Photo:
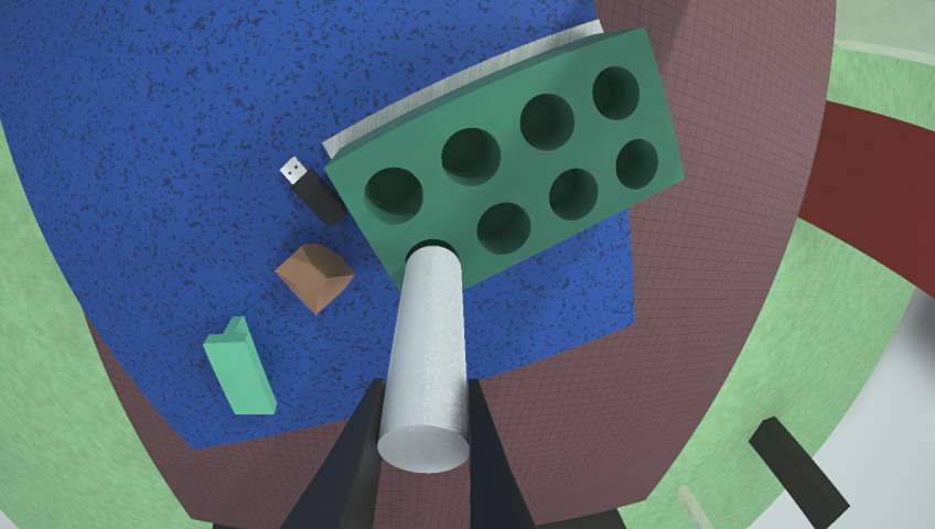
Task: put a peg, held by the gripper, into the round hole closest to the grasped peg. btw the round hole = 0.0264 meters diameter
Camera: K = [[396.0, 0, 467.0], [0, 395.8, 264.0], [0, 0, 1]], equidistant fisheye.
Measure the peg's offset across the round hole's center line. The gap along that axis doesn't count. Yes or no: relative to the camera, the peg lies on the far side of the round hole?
No

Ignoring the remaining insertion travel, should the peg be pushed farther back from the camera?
Yes.

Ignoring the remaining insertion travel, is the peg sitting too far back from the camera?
No.

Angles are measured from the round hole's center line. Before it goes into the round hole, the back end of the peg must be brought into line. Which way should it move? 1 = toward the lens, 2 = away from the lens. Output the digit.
1

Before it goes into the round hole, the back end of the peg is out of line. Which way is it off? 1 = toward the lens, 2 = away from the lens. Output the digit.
2

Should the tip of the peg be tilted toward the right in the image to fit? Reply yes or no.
no

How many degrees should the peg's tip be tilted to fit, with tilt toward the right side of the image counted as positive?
-8°

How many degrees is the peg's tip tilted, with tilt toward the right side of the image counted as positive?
8°
